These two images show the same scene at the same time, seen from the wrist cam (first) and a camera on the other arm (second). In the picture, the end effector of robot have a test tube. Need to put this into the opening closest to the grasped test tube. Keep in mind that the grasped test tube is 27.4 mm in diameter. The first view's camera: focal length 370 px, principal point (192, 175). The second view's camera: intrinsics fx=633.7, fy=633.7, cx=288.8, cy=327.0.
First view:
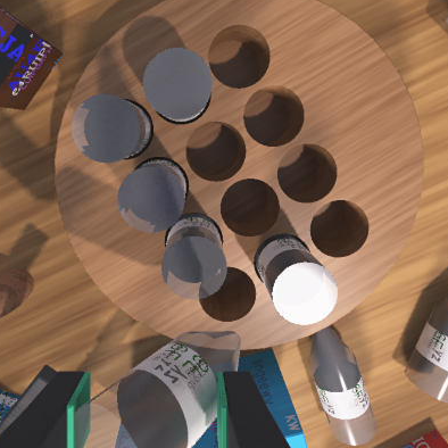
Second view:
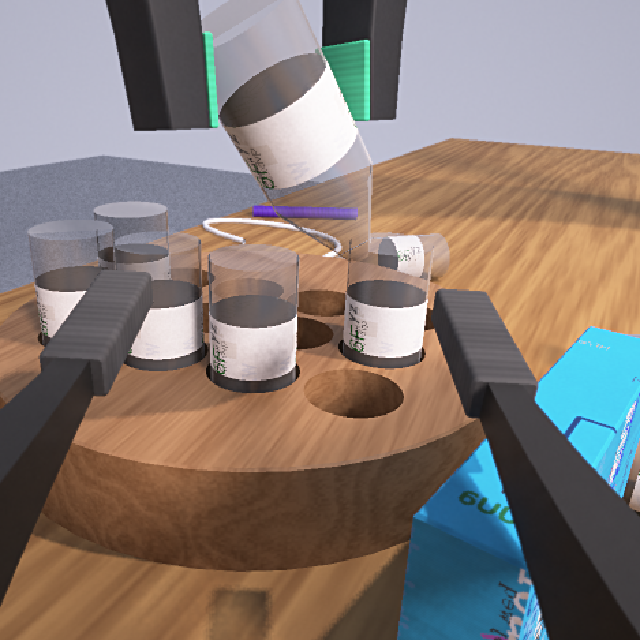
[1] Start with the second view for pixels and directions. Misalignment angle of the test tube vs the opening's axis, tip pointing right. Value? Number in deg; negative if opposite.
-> 25
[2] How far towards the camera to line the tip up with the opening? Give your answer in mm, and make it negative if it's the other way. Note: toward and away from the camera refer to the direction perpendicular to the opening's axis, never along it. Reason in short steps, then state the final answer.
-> The second view: tip at (358, 253), opening at (353, 391)
The first view: tip at (233, 339), opening at (227, 294)
Let g be the gap along the axis, d the offset away from the second view's camera, and s the offset to the right in the second view
s ≈ -1.6 mm
In the second view it looks 38.1 mm out along the axis: 0.88 g + 0.48 d = 38.1
In the first view it looks -1.4 mm across the axis (right is positive): 0.83 d + 0.56 s = -1.4
Solving: g = 43.6 mm, d = -0.6 mm
=> -0.6
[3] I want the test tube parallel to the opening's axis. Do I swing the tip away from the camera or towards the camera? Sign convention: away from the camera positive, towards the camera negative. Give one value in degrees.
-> -24
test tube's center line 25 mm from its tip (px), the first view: (200, 370)
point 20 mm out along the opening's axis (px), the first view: (231, 312)
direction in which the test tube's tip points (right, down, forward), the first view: [0.56, -0.07, 0.82]
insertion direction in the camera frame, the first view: [0.00, -0.11, 0.99]
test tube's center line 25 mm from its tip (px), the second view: (320, 183)
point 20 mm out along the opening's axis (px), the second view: (358, 332)
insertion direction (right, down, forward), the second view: [-0.03, 0.92, 0.40]
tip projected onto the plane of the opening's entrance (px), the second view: (348, 392)
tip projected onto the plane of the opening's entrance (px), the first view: (224, 293)
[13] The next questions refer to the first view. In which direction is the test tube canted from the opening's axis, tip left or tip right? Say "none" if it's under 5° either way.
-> right
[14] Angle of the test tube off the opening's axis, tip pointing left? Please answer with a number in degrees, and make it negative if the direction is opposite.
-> -33
